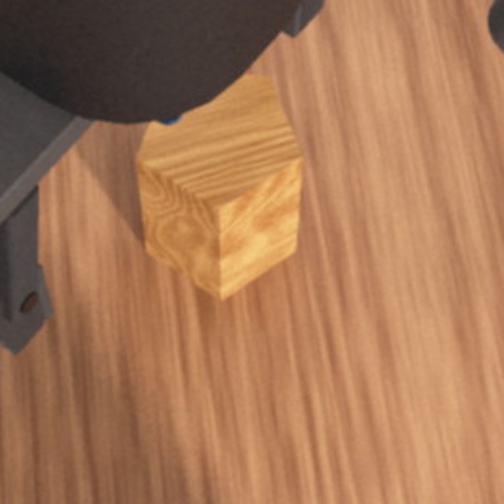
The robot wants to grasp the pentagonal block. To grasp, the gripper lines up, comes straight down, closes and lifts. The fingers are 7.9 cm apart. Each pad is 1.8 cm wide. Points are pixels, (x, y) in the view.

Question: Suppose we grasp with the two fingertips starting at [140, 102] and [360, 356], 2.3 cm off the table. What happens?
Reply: It's held firmly, and lifts cleanly.
